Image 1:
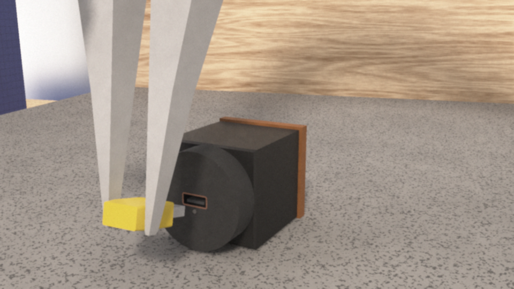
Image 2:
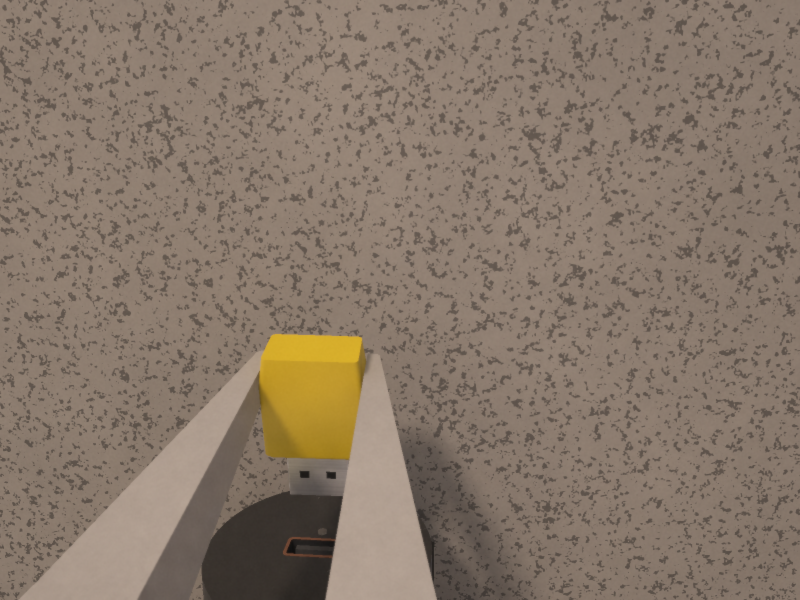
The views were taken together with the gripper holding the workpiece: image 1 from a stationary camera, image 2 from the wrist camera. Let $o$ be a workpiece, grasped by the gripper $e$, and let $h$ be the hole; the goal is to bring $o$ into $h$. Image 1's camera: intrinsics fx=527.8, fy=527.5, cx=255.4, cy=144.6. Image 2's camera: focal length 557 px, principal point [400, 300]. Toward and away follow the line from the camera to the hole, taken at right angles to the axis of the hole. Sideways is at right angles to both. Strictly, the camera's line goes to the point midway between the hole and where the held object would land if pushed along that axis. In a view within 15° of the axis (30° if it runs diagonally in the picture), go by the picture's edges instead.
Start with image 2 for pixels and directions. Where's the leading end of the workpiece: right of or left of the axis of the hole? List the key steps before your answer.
Tip at [320, 488], hole at [317, 547]
Gap along the axis ≈ 14.1 mm
Pushed straight in, it lands at [322, 548]
Its miss has a component of 4.9 px right
Scale that way ≈ 4.78 px/mm
Offset = 4.9 / 4.78 = 1.0 mm
Answer: Right
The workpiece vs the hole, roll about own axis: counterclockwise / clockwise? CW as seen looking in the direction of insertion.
Counterclockwise
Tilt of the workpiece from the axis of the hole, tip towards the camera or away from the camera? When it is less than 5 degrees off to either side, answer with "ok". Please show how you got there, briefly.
If it were straight, the workpiece would be seen about 60° from end-on
It's seen about 46° from end-on
Its tail end leans 60 - 46 = 14° towards the camera, so its tip points away from the camera
Answer: Away
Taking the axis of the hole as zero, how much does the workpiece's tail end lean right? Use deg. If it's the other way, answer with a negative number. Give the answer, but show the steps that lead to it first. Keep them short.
Tip at [320, 488]
30 mm back along its center line: [314, 364]
If it were straight, that would be at [317, 348]
The difference has a component of 3.8 px left
At about 5.33 px/mm, that's 3.8 / 5.33 = 0.7 mm
Its tail end leans asin(0.7 / 30) = 1° that way, so its tip points right
Answer: -1
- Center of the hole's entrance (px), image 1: [194, 200]
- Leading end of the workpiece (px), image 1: [173, 209]
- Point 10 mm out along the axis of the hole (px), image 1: [181, 207]
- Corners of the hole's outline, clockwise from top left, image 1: [183, 193], [205, 197], [206, 208], [183, 203]
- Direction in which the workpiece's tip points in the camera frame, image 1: [0.48, 0.03, 0.87]
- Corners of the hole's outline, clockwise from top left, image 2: [291, 538], [348, 541], [344, 556], [285, 553]
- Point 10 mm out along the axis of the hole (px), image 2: [316, 505]
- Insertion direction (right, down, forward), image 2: [-0.01, 0.98, 0.20]
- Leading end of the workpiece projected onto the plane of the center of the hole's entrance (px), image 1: [192, 199]
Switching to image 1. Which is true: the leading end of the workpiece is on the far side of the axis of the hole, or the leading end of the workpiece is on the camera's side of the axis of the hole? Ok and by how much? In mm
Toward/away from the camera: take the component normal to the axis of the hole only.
Far side, 0.8 mm
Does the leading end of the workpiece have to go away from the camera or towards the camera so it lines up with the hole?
Towards
